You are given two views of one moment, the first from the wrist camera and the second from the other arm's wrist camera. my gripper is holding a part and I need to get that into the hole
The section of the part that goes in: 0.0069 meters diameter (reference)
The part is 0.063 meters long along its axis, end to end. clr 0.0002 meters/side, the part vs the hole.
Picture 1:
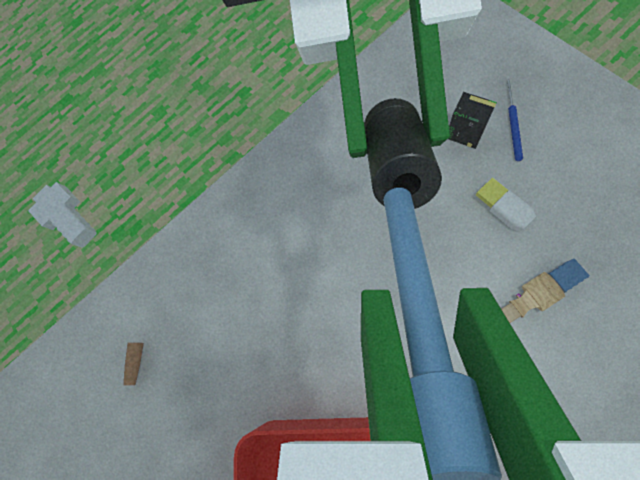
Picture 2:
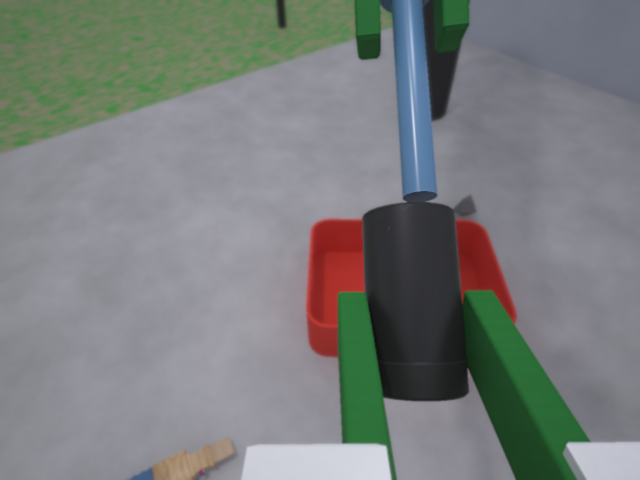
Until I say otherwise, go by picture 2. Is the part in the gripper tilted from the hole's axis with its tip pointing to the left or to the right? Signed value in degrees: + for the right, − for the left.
0
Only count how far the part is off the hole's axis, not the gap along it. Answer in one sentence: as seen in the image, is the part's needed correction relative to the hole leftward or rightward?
Its needed correction is leftward.
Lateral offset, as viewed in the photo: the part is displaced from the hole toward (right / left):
Right
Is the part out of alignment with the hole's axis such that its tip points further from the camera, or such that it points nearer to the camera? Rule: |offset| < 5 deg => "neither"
neither
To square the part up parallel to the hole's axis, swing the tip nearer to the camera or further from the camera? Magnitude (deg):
Further, 2 deg
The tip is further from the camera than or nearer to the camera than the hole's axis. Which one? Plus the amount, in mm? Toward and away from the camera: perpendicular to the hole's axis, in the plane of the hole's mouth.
Further, 2 mm
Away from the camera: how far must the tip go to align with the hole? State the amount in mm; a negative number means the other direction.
-2
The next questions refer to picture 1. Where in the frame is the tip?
(397, 198)
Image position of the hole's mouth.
(406, 184)
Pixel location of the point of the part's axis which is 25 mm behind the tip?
(412, 274)
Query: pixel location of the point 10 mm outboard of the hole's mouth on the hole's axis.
(413, 209)
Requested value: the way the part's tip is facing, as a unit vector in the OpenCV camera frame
[0.01, -0.70, 0.71]
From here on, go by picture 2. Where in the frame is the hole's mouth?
(407, 214)
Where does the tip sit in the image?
(419, 197)
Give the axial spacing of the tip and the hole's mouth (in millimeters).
4 mm
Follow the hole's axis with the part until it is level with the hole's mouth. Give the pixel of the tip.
(421, 215)
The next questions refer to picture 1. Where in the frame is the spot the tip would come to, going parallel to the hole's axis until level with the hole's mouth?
(395, 189)
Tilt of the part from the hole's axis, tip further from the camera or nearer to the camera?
Nearer
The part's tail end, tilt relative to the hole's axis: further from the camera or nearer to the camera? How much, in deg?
Further, 2 deg
